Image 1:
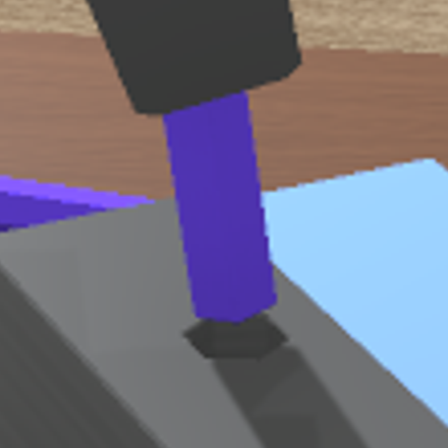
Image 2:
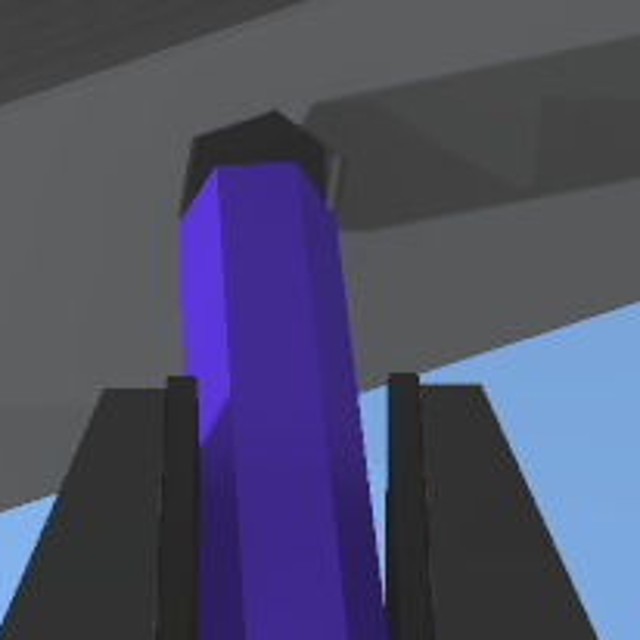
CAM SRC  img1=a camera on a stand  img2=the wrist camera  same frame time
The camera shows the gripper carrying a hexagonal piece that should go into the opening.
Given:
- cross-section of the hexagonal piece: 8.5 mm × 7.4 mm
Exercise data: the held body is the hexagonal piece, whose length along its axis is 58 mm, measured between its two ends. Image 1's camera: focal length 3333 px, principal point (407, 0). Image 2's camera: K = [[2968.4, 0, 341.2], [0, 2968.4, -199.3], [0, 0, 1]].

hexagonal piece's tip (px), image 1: (234, 303)
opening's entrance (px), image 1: (236, 335)
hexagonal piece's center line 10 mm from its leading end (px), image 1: (219, 205)
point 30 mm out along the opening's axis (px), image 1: (234, 25)
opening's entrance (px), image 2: (262, 189)
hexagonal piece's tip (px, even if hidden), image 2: (256, 216)
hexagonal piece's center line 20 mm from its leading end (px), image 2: (275, 446)
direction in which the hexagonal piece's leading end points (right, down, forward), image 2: [-0.07, -0.43, 0.90]
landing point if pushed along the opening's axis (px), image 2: (256, 191)
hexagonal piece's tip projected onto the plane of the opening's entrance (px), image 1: (234, 333)
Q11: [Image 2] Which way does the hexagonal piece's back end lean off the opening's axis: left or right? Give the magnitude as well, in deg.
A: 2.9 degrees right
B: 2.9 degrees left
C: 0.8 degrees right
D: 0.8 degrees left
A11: A
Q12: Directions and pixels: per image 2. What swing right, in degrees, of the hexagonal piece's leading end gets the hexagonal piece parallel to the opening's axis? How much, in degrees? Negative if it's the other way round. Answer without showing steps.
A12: 2.9
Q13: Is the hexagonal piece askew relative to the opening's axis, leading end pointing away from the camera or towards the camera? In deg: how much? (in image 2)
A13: 7.3 degrees towards
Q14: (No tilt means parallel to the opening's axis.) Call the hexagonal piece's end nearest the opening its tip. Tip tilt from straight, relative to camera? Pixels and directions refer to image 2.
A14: 7.3° toward the camera.
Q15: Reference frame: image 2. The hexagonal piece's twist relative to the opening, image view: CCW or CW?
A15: CW
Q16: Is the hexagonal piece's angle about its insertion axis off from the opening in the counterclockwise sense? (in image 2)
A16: No.
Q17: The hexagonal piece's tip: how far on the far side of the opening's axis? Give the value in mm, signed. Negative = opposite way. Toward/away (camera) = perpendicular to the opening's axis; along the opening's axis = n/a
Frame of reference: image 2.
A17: 0.1
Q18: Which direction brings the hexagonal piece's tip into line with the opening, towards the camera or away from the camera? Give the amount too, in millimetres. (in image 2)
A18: 0.1 mm towards
